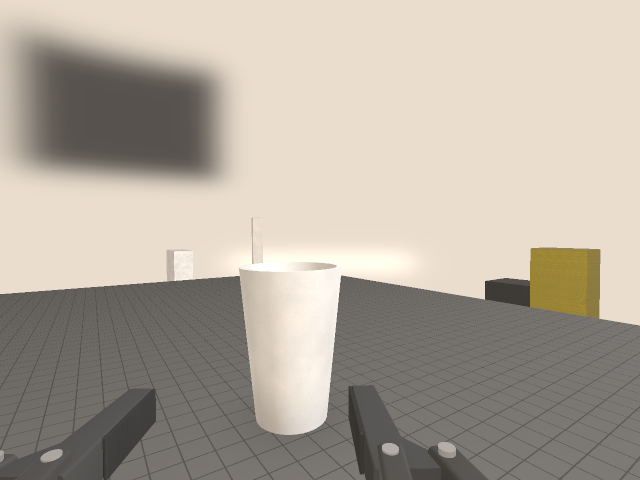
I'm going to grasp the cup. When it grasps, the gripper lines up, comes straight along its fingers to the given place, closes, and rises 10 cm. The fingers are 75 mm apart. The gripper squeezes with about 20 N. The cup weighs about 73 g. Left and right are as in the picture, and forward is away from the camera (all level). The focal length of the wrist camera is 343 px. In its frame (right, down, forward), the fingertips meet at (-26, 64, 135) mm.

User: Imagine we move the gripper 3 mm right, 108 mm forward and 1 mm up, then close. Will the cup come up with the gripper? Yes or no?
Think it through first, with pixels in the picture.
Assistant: Open fingertips: (233, 325) and (340, 324)
Their height above the table: 69 mm
Way in: clear.
The fingers overlap it by 23 mm from their tips.
Width at the pads: 61 mm
Once gripped, the pads press on it about 20° from head-on.
Weight: about 73 g
Center of mass: (291, 342)
The pads can hold that.
Answer: Yes

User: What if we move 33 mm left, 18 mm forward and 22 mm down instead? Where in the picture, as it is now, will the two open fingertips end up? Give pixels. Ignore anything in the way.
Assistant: (101, 432) and (270, 429)

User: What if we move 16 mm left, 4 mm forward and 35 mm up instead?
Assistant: (120, 311) and (308, 310)

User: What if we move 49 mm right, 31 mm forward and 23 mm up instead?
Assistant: (289, 323) and (444, 322)

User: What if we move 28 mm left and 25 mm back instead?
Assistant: (30, 444) and (268, 440)
